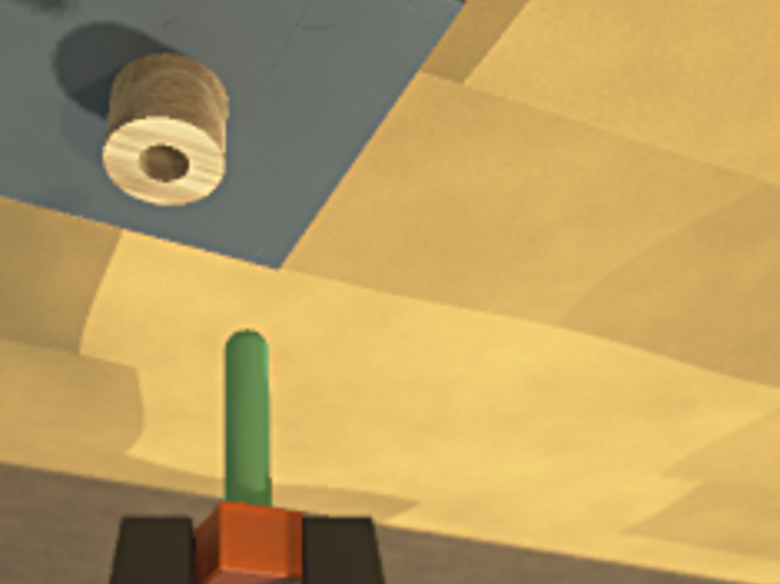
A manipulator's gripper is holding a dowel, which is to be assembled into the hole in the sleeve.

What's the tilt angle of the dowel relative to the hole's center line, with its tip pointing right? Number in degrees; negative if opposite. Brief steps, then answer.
Tip at (246, 333)
30 mm back along its center line: (247, 517)
If it were straight, that would be at (240, 517)
The difference has a component of 6.9 px right
At about 7.28 px/mm, that's 6.9 / 7.28 = 0.9 mm
Its tail end leans asin(0.9 / 30) = 2° that way, so its tip points left
Answer: -2
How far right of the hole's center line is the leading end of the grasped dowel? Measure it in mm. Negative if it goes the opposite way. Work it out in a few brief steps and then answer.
Tip at (246, 333), hole at (163, 163)
Gap along the axis ≈ 33.3 mm
Pushed straight in, it lands at (251, 166)
Its miss has a component of 87.8 px right
Scale that way ≈ 5.96 px/mm
Offset = 87.8 / 5.96 = 14.7 mm
Answer: 14.7
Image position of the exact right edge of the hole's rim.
(189, 165)
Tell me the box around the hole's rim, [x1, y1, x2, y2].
[138, 144, 189, 181]
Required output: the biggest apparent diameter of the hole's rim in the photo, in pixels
52 px
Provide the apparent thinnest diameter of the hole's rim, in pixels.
36 px
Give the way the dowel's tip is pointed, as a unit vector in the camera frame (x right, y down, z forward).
[-0.01, -0.90, 0.44]
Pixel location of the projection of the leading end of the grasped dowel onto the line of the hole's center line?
(149, 330)
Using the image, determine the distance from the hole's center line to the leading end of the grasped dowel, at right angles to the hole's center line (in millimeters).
14.8 mm
